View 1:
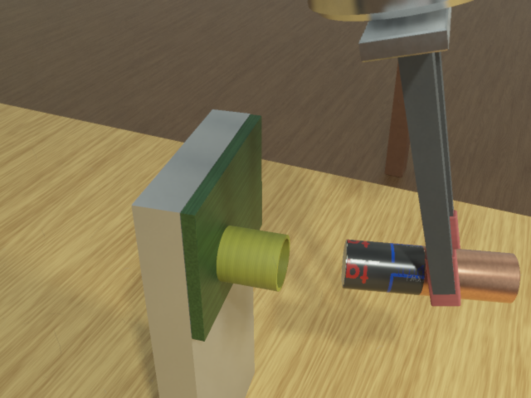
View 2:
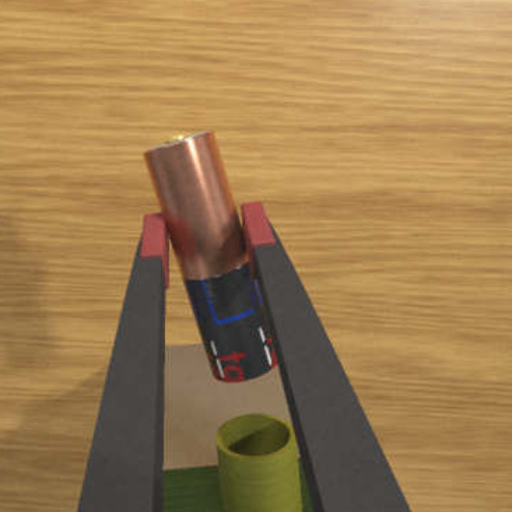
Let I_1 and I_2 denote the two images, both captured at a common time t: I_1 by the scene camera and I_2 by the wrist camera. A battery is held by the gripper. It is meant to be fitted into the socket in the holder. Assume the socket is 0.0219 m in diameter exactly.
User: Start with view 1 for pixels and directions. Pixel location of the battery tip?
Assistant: x=343, y=263
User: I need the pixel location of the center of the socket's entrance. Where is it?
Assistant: x=283, y=263
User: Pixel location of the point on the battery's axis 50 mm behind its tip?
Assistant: x=463, y=274
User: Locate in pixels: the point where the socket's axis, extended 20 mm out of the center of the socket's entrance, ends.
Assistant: x=328, y=270
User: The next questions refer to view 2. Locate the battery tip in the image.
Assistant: x=246, y=365
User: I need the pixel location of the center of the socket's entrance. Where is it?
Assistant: x=255, y=435
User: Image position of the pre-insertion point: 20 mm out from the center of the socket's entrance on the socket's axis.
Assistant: x=249, y=377
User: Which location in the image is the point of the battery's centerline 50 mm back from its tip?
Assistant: x=197, y=207
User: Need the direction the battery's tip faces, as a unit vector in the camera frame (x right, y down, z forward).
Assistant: [0.30, 0.94, 0.15]
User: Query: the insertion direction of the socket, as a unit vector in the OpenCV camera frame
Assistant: [0.12, 0.97, 0.21]
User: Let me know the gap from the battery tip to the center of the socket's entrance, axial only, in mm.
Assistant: 26.3 mm
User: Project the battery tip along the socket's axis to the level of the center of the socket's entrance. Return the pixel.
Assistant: x=254, y=444
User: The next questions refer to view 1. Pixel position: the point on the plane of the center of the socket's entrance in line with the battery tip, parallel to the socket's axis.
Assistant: x=283, y=253
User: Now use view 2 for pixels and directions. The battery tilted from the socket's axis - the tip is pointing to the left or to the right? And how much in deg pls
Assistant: right, 11°
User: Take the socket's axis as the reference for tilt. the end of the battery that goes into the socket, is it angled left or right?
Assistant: right
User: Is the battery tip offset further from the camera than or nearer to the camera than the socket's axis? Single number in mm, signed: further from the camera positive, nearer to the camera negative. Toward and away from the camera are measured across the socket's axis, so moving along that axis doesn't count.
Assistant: -4.7
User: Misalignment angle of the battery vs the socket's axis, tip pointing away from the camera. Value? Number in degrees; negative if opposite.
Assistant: -2
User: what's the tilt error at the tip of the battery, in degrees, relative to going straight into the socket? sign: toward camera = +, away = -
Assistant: +2°
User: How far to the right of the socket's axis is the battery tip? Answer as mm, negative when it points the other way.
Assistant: -0.5
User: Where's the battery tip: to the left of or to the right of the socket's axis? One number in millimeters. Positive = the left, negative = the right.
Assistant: +0.5
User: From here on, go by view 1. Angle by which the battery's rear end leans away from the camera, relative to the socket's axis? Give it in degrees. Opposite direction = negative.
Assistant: +10
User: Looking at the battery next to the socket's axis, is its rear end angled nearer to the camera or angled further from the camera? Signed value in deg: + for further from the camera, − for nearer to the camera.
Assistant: +10
